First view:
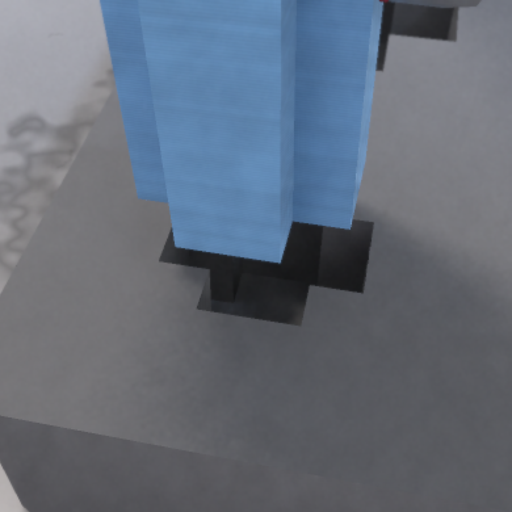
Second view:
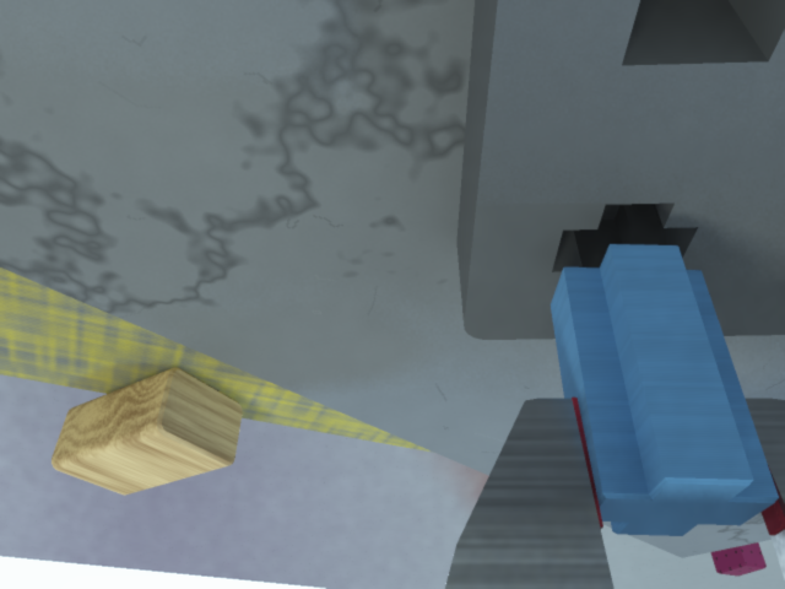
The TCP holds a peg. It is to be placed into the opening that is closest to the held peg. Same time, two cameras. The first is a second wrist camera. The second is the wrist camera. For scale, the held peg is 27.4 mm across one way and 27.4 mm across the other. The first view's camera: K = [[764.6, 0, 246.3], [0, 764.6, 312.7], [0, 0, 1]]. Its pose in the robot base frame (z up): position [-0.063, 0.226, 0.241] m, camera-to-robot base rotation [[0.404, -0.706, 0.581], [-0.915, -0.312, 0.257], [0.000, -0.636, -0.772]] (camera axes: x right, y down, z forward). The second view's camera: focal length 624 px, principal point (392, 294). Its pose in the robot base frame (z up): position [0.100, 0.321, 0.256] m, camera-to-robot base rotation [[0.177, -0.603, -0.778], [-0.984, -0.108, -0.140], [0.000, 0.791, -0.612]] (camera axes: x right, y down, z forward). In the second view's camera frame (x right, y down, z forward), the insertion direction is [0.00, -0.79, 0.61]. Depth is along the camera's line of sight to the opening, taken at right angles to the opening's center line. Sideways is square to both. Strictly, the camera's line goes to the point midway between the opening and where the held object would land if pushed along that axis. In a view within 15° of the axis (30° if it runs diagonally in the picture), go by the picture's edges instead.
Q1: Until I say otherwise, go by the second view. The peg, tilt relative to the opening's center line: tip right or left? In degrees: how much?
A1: right, 2 degrees
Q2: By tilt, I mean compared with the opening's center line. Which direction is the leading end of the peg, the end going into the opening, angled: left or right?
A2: right
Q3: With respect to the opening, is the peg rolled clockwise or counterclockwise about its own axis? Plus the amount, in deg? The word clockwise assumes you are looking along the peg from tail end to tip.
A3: clockwise, 2 degrees
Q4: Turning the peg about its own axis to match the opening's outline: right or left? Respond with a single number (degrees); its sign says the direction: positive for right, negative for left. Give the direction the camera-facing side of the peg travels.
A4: -2
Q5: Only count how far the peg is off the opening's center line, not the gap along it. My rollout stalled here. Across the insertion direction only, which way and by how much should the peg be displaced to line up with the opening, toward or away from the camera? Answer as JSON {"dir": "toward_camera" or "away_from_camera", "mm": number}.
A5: {"dir": "away_from_camera", "mm": 1}
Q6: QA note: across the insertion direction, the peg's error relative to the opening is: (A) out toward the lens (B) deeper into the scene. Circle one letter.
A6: A
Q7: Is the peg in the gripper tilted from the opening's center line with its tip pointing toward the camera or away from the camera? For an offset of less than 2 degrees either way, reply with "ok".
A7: ok
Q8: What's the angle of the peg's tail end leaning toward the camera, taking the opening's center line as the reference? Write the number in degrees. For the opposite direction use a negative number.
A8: 0
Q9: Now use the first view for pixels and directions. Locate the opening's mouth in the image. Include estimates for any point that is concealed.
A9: (268, 241)
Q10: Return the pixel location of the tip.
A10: (253, 183)
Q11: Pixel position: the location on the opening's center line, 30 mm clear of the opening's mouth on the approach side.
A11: (274, 48)
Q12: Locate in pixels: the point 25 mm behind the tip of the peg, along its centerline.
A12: (247, 4)
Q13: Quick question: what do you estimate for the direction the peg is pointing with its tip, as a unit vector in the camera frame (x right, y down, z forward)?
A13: [0.03, 0.63, 0.78]
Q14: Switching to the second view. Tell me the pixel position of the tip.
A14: (622, 285)
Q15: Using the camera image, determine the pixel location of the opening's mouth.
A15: (621, 250)
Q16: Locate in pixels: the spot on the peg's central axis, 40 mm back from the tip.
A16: (666, 471)
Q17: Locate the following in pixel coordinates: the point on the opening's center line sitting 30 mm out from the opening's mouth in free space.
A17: (657, 368)
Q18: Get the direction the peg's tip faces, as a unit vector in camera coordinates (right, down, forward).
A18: [0.03, -0.80, 0.60]
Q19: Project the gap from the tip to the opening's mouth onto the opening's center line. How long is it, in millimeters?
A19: 10 mm
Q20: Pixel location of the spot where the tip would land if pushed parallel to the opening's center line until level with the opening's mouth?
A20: (611, 250)
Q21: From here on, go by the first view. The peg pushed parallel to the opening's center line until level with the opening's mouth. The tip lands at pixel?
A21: (253, 237)
